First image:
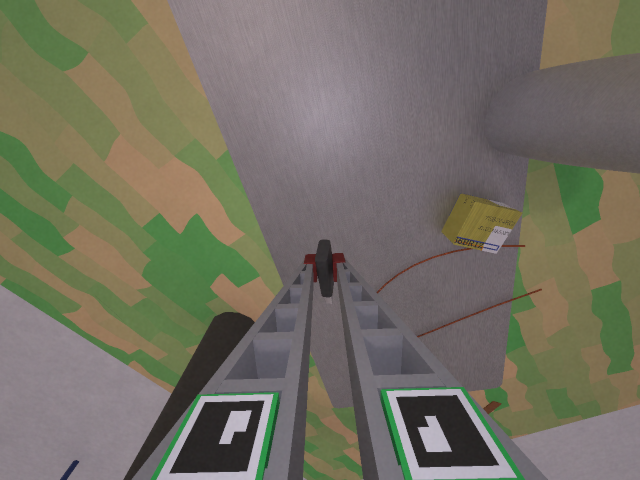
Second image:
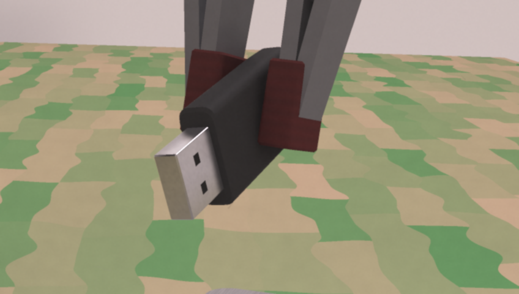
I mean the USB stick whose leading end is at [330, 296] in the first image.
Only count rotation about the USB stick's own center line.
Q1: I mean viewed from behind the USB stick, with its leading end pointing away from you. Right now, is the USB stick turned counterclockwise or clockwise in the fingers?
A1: clockwise

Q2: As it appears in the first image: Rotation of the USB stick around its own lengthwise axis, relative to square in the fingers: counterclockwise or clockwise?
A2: clockwise

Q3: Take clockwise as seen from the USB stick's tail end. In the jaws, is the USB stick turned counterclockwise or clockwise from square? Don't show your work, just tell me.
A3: clockwise

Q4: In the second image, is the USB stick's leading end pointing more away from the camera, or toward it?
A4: toward
